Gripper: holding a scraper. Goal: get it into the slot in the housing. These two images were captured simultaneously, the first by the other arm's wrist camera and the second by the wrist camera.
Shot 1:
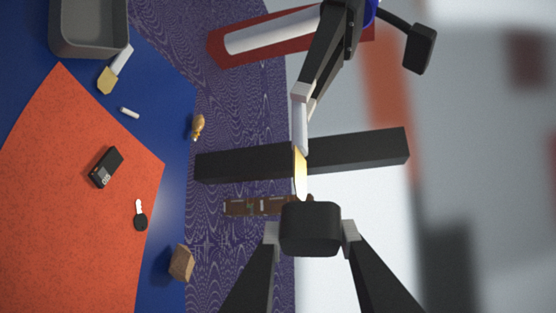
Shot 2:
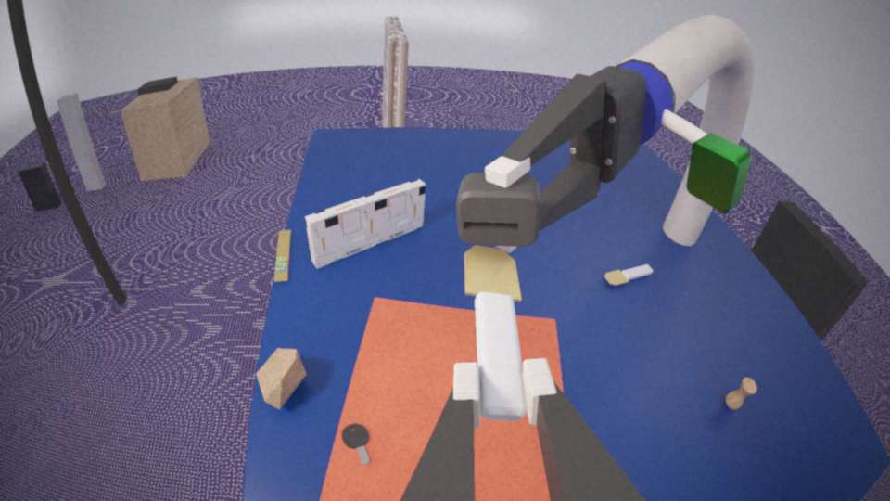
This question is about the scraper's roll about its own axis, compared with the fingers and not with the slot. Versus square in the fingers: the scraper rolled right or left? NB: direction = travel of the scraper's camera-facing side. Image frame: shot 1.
Left
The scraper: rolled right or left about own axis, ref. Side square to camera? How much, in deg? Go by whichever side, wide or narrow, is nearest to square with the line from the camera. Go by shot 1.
Left, 17 deg
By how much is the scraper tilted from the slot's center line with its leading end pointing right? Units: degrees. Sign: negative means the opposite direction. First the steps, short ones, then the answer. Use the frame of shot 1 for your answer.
Leading end at [300, 199]
50 mm back along its center line: [299, 135]
If it were straight, that would be at [302, 141]
The difference has a component of 3.2 px left
At about 1.31 px/mm, that's 3.2 / 1.31 = 2.4 mm
Its back end leans asin(2.4 / 50) = 3° that way, so its leading end points right
=> 3
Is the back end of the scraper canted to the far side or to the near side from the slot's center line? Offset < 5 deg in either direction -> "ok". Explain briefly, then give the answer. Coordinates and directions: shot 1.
Leading end at [300, 199]
50 mm back along its center line: [299, 135]
If it were straight, that would be at [302, 141]
The difference has a component of 5.6 px to the near side
At about 0.84 px/mm, that's 5.6 / 0.84 = 6.7 mm
Its back end leans asin(6.7 / 50) = 8° that way, so its leading end points to the far side
=> Near side
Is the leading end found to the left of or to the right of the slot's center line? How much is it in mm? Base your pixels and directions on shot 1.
Left, 4.9 mm
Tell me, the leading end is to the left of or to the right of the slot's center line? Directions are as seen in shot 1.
Left
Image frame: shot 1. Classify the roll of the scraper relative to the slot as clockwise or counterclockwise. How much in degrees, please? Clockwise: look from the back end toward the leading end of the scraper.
Clockwise, 15 deg
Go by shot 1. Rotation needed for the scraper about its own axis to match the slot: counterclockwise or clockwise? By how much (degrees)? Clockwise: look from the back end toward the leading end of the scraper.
Counterclockwise, 15 deg
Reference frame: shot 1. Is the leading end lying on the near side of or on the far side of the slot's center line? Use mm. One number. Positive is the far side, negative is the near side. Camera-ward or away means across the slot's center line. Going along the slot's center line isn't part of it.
0.5
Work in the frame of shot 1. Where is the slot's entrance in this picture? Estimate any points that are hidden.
[307, 216]
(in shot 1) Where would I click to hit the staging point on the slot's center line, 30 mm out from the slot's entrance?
[308, 176]
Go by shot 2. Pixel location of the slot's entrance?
[490, 226]
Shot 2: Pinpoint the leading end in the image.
[488, 247]
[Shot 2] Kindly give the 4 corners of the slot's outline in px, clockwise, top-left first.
[463, 221], [518, 223], [518, 230], [463, 229]
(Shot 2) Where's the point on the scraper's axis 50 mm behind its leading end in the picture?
[496, 323]
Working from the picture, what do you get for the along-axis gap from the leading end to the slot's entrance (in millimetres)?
12.3 mm
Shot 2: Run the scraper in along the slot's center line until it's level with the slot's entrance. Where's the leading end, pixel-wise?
[490, 233]
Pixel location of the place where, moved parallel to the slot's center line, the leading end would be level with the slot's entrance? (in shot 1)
[299, 216]
